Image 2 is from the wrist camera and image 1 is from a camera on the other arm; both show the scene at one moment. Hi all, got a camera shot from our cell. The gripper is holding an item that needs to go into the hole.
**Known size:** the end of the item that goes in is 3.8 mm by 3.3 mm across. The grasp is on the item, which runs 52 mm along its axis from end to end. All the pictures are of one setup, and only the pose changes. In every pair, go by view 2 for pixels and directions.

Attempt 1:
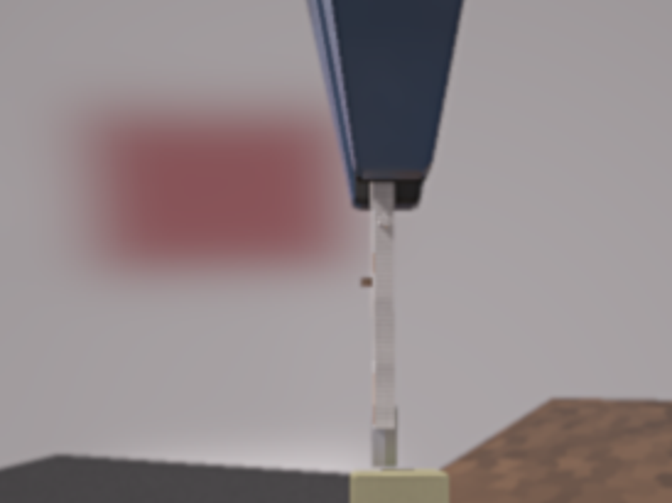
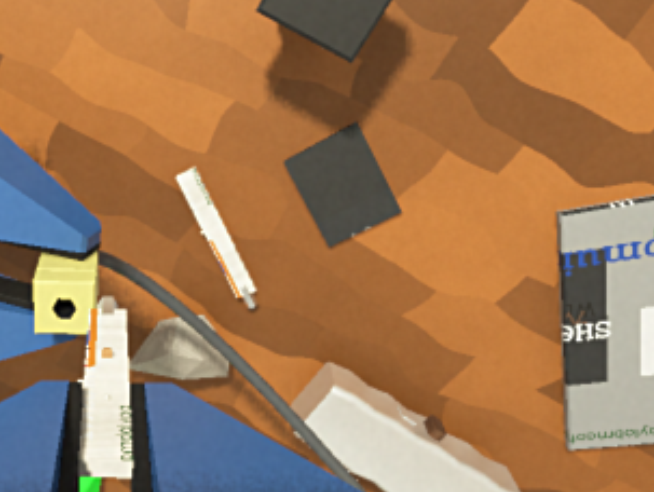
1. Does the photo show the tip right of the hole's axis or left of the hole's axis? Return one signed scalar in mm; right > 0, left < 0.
8.1
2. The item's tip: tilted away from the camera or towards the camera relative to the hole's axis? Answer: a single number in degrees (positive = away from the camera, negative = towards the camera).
0
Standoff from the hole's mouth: 0.2 mm

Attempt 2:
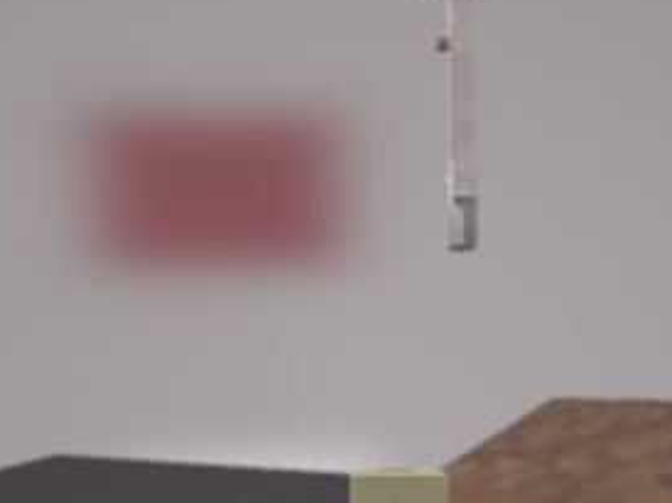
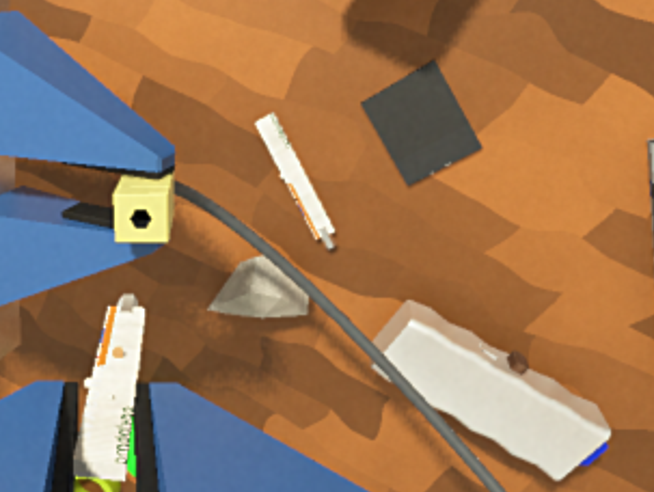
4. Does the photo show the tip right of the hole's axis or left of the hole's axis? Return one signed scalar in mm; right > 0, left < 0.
2.4
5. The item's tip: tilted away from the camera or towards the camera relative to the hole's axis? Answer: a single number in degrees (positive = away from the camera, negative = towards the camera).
1
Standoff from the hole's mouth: 26.6 mm

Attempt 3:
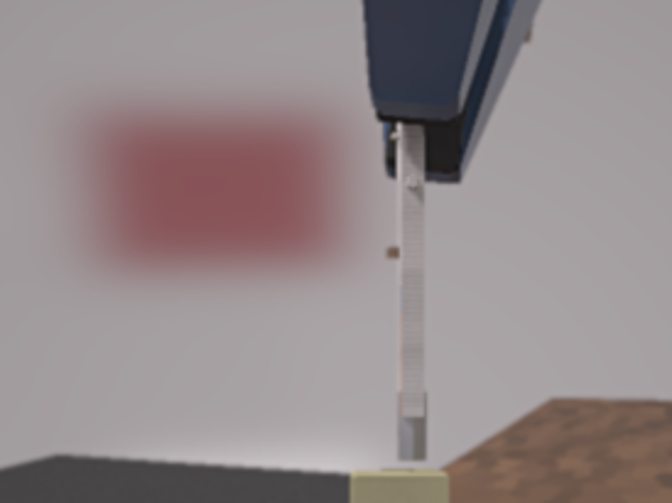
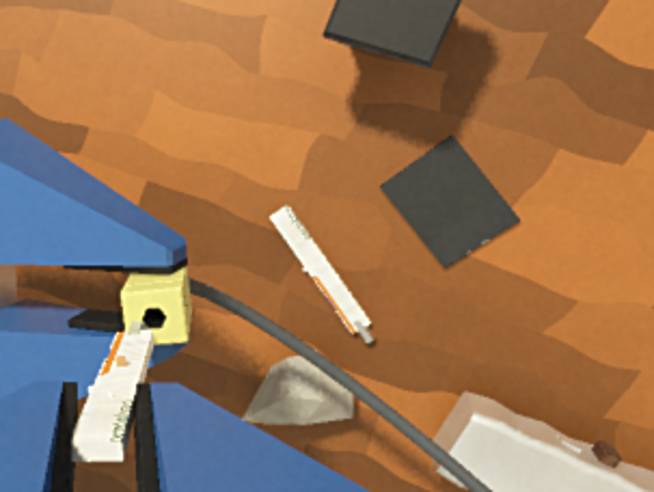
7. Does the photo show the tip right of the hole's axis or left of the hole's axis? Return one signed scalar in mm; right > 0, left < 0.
-2.3
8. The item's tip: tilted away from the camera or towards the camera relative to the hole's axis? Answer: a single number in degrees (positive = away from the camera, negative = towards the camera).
0
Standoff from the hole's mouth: 1.3 mm

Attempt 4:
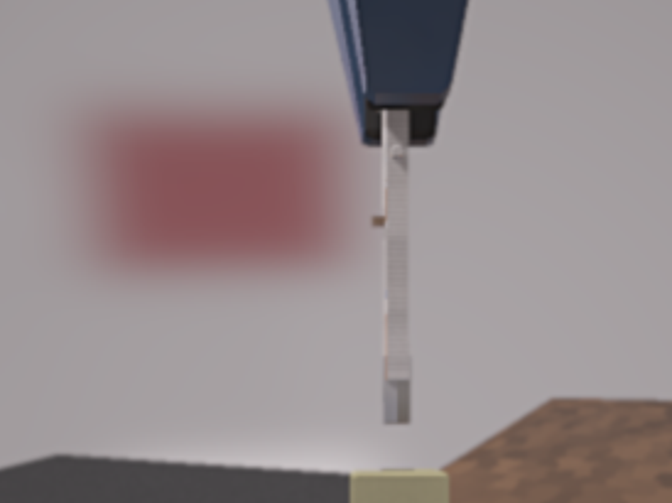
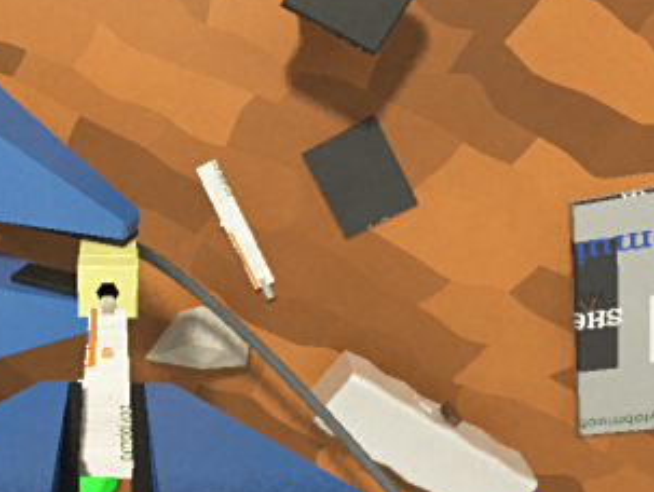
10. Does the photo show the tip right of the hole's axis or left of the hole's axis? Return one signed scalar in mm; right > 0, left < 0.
0.0
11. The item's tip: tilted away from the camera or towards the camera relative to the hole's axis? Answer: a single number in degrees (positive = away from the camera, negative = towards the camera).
0
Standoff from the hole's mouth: 5.7 mm

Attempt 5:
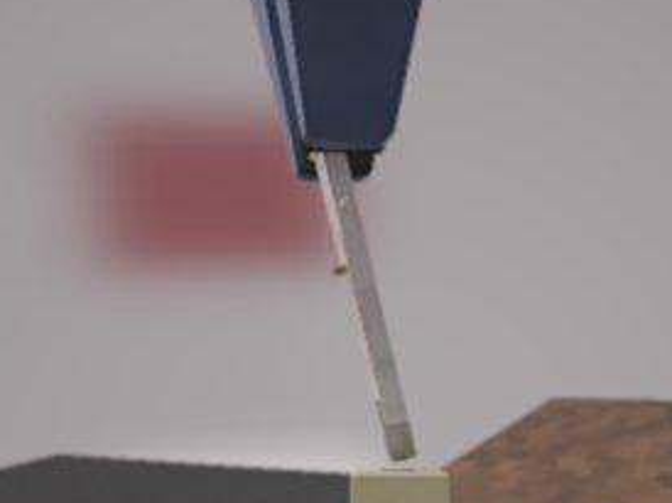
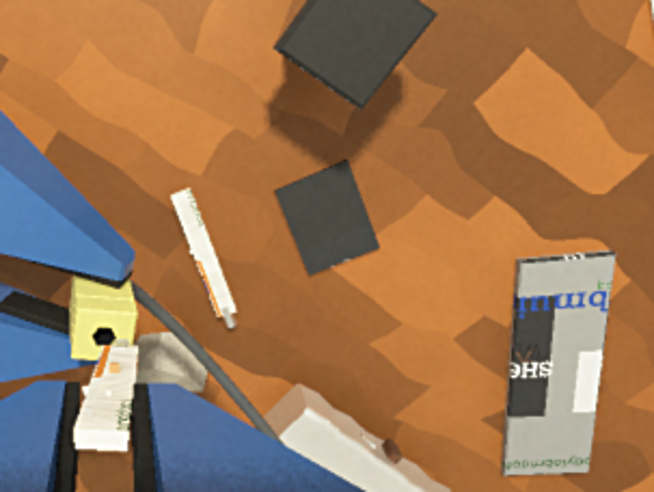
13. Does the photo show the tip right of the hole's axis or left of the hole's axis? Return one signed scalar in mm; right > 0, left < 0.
3.2
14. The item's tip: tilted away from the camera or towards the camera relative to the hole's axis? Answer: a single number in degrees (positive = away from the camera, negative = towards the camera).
16
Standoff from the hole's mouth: 1.4 mm

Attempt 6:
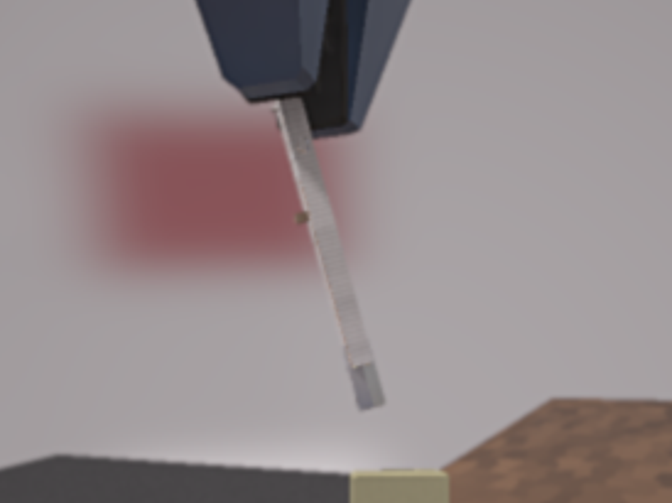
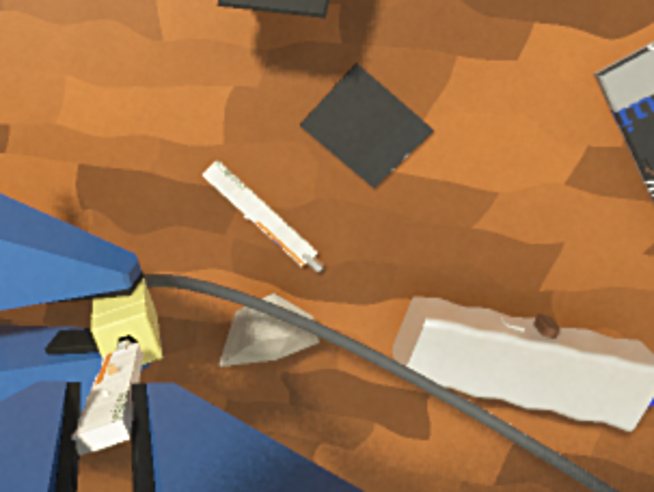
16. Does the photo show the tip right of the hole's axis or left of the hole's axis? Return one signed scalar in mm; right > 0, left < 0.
-0.3
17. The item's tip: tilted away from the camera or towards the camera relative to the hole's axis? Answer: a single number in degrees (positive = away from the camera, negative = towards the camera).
15
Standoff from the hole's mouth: 7.6 mm
